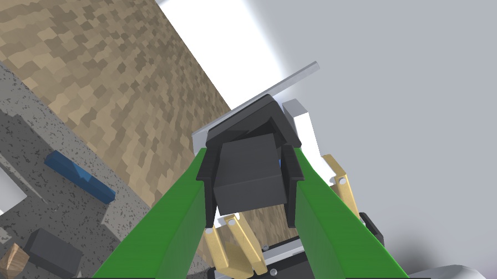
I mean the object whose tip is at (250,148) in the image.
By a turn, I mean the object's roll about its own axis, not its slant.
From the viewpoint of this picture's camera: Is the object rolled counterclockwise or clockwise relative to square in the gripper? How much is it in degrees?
12° counterclockwise
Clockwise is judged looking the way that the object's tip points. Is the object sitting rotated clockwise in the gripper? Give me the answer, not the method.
No
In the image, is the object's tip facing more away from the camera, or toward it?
Away
